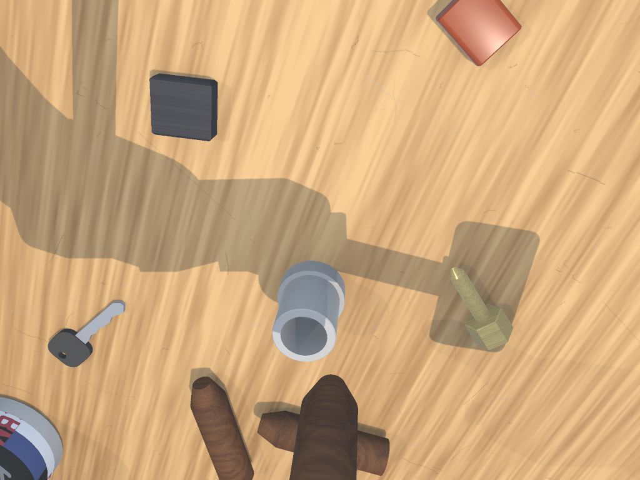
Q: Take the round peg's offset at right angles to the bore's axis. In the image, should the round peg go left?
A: Yes
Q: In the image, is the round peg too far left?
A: No
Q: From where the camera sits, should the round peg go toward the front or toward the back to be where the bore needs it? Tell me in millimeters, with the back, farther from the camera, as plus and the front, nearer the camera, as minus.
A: +4.1 mm
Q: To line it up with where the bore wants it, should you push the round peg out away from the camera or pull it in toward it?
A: Push out
